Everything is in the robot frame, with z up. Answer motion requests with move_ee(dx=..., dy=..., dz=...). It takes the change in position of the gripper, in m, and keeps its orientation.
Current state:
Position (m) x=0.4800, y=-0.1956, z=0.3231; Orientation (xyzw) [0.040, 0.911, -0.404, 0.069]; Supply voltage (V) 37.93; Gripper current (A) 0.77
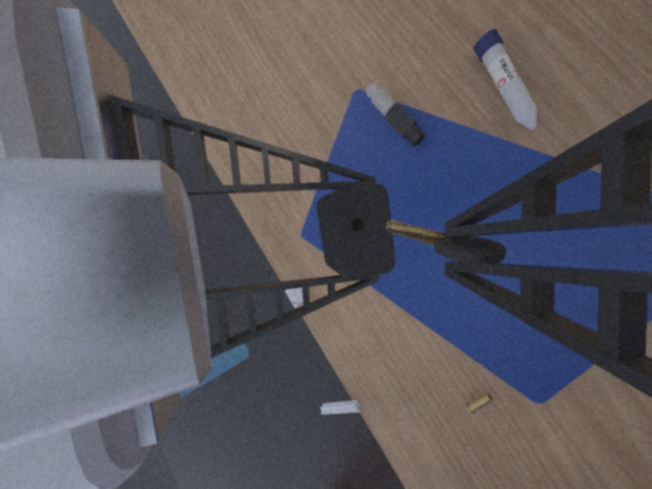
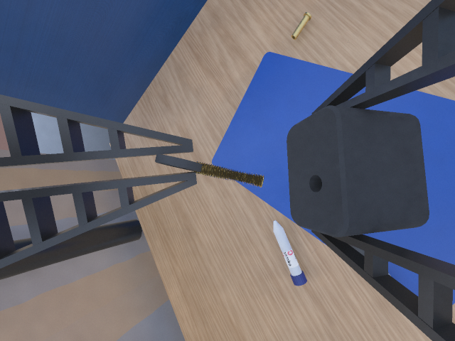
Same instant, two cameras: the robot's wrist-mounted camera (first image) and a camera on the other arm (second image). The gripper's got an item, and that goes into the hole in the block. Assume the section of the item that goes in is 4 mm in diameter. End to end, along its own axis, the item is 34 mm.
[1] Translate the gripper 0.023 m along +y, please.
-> move_ee(dx=0.0000, dy=0.0230, dz=0.0000)
